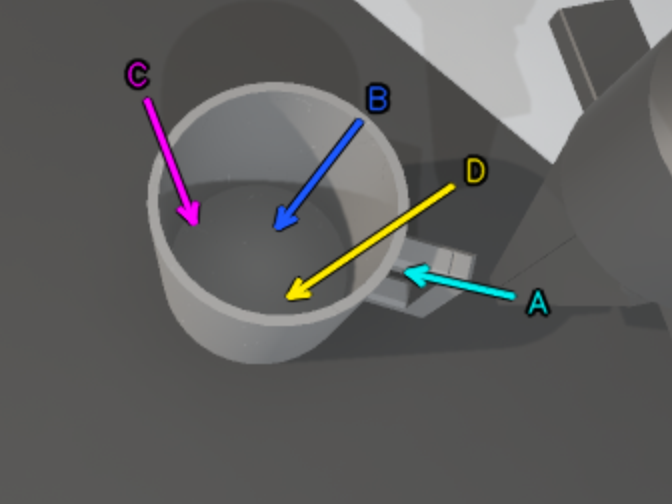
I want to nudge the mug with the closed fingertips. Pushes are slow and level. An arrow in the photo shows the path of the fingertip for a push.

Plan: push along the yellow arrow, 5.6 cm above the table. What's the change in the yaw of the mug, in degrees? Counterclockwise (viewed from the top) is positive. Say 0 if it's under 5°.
-22
